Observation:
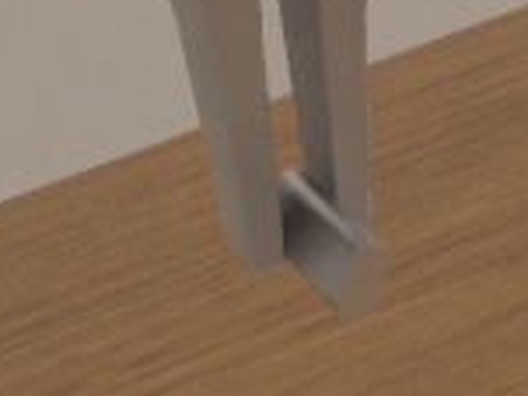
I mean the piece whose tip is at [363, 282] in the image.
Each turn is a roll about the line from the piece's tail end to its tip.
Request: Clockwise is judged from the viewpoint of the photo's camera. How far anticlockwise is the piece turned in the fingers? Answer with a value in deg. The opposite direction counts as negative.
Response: -31
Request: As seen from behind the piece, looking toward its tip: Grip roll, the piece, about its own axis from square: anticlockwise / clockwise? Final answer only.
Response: anticlockwise
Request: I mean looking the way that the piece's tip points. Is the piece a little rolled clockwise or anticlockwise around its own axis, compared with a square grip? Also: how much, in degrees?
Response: anticlockwise, 31°
